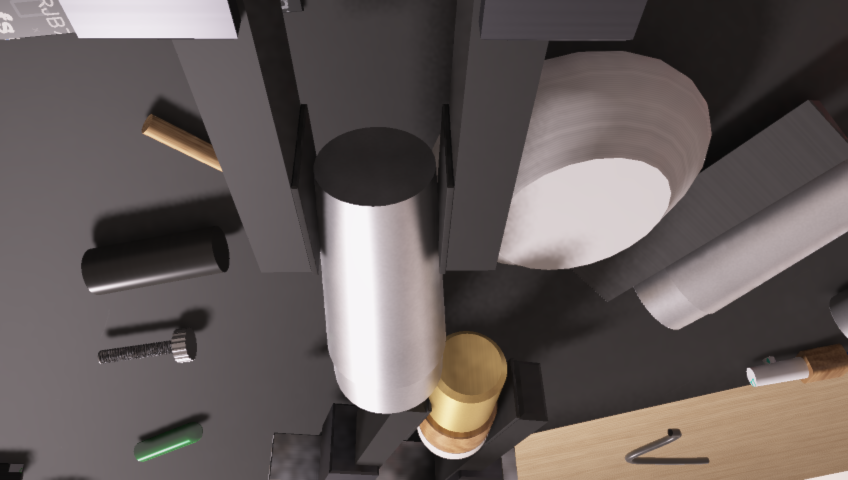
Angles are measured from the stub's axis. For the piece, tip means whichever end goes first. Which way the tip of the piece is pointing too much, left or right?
It points too much to the right.
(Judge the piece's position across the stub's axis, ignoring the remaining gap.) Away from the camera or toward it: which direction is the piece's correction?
Away from the camera.
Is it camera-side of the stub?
Yes.
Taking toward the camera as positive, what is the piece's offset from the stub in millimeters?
6 mm
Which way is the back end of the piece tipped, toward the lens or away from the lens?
Away from the lens
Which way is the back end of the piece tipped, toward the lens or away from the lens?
Away from the lens
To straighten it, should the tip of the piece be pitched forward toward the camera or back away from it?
The tip should be pitched back away from the camera.
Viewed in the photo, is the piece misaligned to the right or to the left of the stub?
Left
